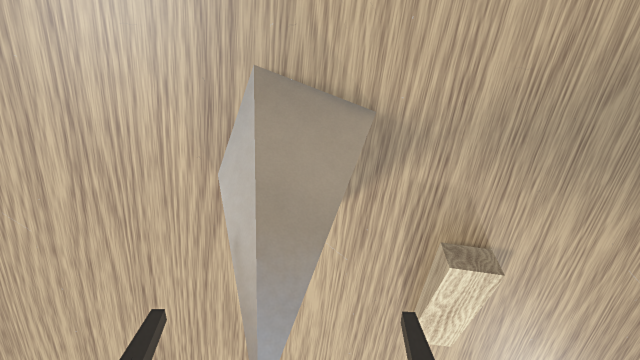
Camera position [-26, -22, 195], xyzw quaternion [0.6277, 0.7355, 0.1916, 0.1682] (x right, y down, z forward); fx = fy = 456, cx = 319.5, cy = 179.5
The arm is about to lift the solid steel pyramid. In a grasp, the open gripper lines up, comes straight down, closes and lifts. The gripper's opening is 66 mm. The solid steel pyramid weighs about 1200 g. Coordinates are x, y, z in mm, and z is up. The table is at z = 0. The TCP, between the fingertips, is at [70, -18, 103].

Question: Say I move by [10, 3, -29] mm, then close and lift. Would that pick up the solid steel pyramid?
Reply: No.

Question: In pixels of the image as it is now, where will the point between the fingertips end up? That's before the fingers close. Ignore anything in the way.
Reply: [295, 274]

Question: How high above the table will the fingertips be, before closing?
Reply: 73 mm

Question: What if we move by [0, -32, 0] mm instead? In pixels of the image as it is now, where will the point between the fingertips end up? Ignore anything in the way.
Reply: [166, 301]

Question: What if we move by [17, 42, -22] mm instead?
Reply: [404, 318]
